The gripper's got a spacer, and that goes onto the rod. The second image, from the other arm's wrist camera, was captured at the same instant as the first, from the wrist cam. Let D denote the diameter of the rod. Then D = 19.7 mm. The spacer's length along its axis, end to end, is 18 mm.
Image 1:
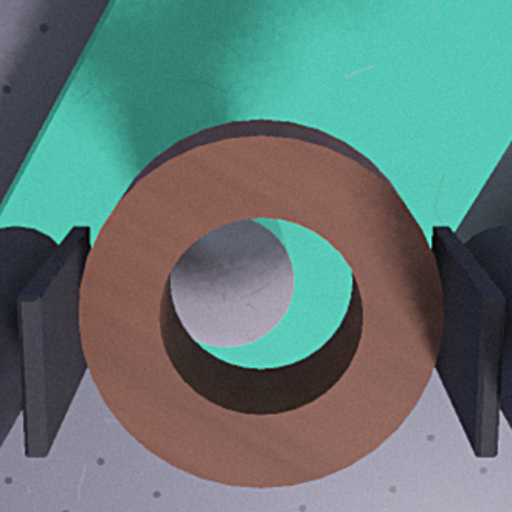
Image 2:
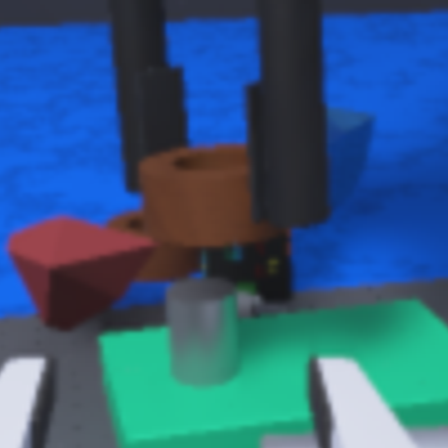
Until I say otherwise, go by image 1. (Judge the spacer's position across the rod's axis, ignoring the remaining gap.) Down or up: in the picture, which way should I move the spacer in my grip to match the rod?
down
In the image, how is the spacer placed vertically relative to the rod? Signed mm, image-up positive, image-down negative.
+5 mm
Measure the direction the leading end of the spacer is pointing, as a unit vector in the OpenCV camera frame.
[0.00, -0.24, 0.97]
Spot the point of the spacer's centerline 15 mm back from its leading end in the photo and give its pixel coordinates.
[261, 312]
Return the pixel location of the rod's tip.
[226, 282]
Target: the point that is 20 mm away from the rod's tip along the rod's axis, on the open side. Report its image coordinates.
[229, 319]
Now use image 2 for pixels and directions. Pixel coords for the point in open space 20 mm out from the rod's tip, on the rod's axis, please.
[197, 221]
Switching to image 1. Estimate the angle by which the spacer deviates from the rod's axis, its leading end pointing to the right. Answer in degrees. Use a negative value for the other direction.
3
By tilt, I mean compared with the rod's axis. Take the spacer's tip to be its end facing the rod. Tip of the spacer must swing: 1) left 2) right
1
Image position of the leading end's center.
[261, 281]
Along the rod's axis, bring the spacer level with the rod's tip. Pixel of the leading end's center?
[254, 249]
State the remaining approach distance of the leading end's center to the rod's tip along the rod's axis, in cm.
1.9 cm
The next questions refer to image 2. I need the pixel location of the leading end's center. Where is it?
[220, 224]
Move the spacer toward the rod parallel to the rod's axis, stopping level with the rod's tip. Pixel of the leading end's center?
[223, 288]
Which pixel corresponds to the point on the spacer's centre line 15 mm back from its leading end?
[216, 170]
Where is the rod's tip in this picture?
[200, 289]
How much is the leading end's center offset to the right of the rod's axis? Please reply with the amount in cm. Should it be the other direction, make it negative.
0.6
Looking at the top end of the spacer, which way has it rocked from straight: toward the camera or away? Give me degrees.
Away from the camera, 2°
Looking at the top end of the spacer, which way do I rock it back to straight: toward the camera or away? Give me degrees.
Toward the camera, 2°
